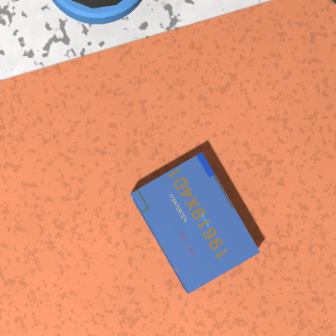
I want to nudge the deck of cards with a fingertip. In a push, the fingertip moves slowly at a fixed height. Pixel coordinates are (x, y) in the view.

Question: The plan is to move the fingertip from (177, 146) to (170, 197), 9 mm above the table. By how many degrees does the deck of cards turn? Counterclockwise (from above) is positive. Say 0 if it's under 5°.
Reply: 13

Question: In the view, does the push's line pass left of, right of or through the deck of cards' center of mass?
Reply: Left of it

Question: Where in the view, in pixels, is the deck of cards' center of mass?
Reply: (193, 223)
